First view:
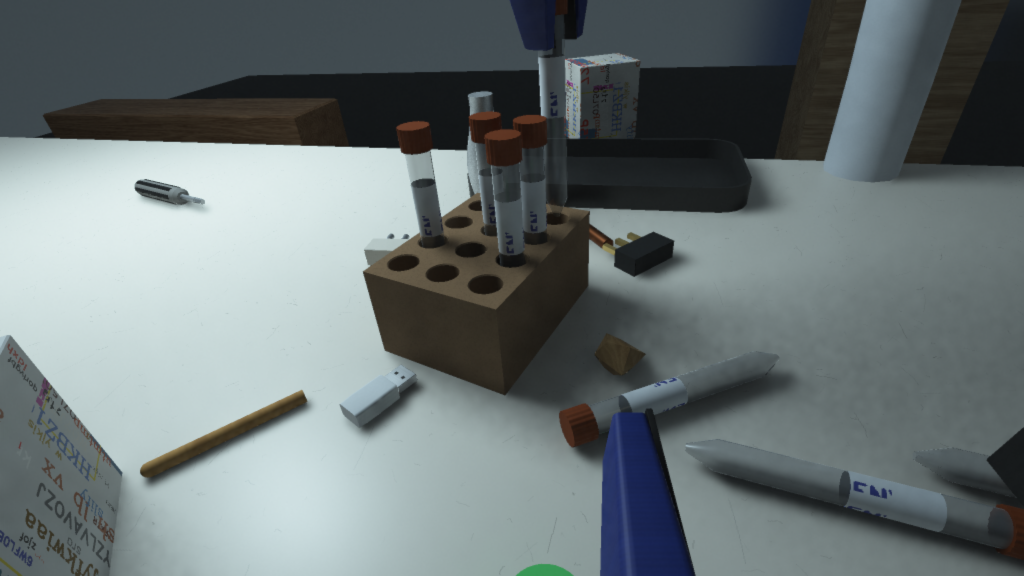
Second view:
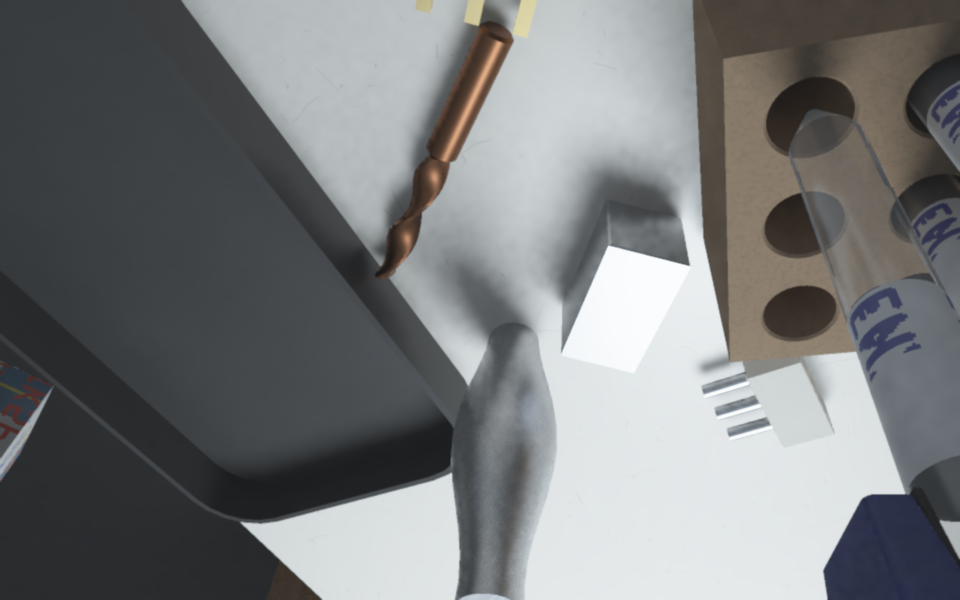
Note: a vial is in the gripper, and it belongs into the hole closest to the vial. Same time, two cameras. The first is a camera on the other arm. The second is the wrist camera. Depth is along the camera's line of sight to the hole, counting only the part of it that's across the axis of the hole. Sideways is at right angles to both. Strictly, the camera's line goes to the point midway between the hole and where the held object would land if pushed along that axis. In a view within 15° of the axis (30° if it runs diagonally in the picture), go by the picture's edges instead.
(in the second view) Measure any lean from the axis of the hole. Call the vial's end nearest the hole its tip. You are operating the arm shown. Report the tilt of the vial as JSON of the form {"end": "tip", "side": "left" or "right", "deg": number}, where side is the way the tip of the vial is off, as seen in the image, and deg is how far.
{"end": "tip", "side": "right", "deg": 2}
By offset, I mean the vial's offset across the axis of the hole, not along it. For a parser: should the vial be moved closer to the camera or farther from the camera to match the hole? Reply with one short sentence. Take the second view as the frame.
It should be moved farther from the camera.
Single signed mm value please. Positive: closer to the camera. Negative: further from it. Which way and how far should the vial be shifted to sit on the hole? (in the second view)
-1.0
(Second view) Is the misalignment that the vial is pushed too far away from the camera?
No
